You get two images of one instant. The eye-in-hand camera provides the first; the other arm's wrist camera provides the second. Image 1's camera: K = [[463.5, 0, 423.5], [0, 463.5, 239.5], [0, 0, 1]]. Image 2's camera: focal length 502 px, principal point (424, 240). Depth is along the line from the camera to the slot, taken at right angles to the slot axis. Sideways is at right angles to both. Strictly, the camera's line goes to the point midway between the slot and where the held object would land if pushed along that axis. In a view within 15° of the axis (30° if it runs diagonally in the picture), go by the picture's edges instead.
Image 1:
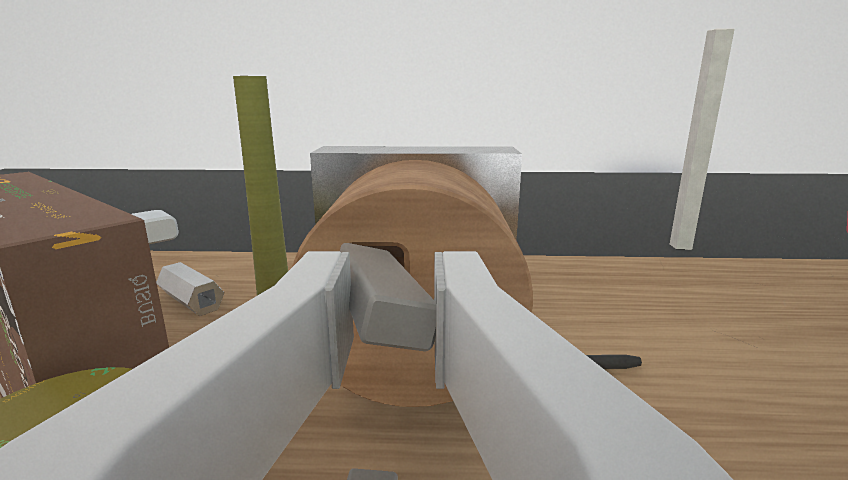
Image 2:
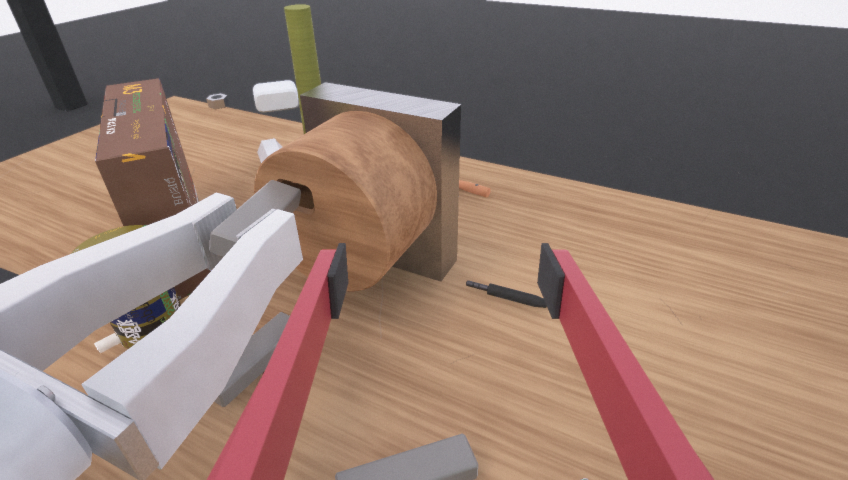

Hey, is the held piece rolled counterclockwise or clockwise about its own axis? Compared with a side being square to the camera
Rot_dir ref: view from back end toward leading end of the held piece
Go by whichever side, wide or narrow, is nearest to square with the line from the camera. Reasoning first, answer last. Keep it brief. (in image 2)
Across its leading end, its midline runs from (271, 188) to (298, 197)
Square to the camera, that would run from (274, 182) to (295, 203)
So it's rolled about 30° counterclockwise
=> counterclockwise

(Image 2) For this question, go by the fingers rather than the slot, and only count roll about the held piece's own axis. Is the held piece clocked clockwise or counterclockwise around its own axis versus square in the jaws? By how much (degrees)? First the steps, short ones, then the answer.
Across its leading end, its midline runs from (271, 188) to (298, 197)
Square in the fingers, that would run from (271, 191) to (299, 194)
So it's rolled about 15° clockwise
=> 15° clockwise

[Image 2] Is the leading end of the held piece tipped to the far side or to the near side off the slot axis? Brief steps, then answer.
If it were straight, the held piece would be seen about 52° from end-on
It's seen about 34° from end-on
Its back end leans 52 - 34 = 18° to the near side, so its leading end points to the far side
=> far side

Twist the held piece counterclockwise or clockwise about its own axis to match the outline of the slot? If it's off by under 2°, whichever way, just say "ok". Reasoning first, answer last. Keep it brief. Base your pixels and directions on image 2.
Across its leading end, its midline runs from (271, 188) to (298, 197)
Matched to the slot, that would run from (271, 191) to (299, 194)
So it's rolled about 16° clockwise
=> counterclockwise

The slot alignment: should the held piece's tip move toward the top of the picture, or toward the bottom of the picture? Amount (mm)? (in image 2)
4.2 mm down
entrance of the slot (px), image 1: (375, 266)
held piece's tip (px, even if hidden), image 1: (362, 262)
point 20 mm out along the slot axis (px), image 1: (366, 292)
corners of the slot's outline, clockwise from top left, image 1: (345, 247), (403, 248), (404, 285), (347, 284)
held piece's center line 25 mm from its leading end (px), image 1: (376, 284)
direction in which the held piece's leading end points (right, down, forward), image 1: [-0.27, -0.19, 0.94]
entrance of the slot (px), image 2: (295, 196)
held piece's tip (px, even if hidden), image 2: (285, 193)
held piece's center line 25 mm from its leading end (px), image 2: (262, 215)
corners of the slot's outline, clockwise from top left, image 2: (277, 181), (308, 189), (312, 212), (282, 203)
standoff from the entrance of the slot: 2.7 mm
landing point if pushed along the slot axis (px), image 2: (288, 190)
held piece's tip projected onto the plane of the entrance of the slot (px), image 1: (364, 259)

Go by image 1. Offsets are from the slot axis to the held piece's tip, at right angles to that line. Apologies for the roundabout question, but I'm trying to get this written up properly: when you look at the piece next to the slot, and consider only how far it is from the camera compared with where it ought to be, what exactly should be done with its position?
Move it farther from the camera

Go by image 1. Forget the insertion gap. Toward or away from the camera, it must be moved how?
Away from the camera
